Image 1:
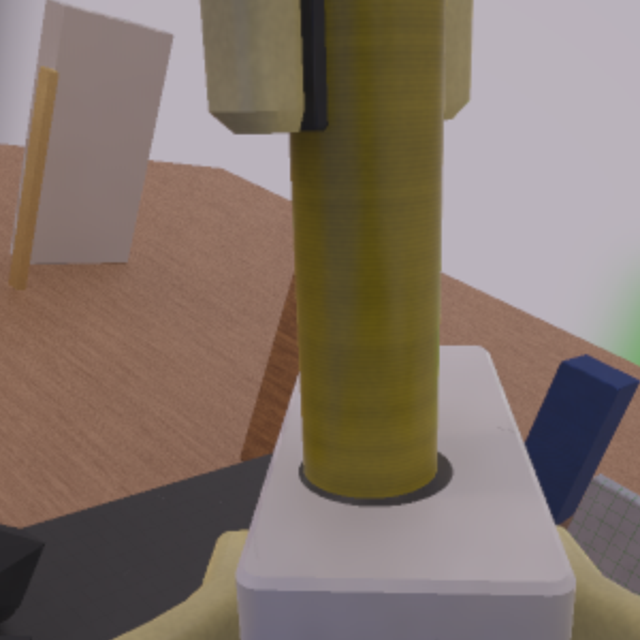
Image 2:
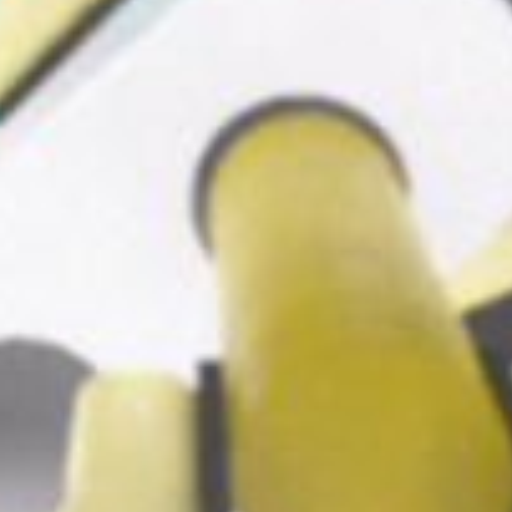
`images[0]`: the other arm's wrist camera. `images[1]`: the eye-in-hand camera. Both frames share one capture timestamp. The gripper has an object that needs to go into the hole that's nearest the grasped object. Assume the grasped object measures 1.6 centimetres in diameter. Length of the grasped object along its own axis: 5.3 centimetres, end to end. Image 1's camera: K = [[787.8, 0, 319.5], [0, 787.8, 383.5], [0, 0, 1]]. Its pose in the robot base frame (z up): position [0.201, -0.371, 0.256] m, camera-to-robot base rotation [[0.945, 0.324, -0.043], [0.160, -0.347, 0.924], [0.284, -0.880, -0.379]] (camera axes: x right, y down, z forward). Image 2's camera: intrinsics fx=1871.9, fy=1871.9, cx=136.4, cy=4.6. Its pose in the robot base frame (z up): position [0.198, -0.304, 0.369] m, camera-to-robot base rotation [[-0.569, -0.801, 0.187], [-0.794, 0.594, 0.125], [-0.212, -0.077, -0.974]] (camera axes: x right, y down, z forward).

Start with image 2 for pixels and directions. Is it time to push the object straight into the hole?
Yes. It's lined up and straight, so slide it straight in.
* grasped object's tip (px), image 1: [370, 466]
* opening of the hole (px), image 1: [375, 468]
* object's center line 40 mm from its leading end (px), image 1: [365, 114]
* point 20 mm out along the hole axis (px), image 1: [373, 307]
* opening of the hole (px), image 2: [300, 200]
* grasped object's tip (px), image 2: [305, 207]
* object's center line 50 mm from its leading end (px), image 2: [367, 460]
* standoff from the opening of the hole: 0 mm
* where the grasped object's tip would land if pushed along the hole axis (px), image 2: [305, 206]
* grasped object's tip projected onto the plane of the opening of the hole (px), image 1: [370, 468]

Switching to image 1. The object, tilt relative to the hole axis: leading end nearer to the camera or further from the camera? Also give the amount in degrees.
further, 0.1°
